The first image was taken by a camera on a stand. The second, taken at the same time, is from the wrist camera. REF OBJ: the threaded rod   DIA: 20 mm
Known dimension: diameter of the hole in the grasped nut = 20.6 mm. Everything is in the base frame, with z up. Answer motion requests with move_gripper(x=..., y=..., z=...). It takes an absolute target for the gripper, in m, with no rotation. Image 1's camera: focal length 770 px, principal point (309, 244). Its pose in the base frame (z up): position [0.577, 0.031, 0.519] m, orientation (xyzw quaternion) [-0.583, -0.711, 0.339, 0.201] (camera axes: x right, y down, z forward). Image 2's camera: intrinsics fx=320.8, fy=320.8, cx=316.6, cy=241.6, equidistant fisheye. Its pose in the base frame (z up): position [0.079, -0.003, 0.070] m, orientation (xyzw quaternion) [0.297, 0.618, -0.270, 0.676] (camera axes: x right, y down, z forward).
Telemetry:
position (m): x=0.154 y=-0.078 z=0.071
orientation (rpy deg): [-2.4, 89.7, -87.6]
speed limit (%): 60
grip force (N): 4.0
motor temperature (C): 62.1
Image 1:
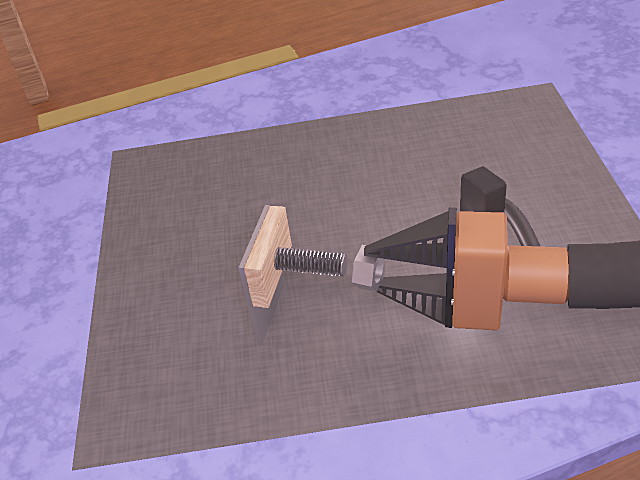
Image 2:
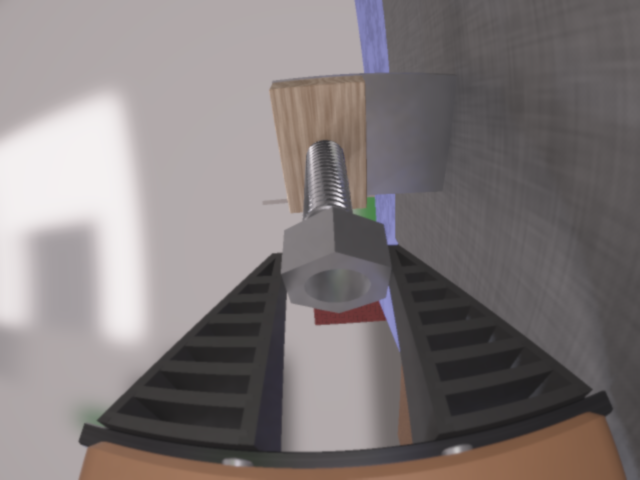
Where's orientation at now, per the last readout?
[-2.4, 89.7, -87.6]
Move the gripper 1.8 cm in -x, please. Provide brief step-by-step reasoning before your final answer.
Now at x=0.154 y=-0.078 z=0.071
Move by x=-0.018 y=0.000 z=0.000
x: 0.154 - 0.018 = 0.136
y: -0.078 + 0.000 = -0.078
z: 0.071 + 0.000 = 0.071
=> move_gripper(x=0.136, y=-0.078, z=0.071)
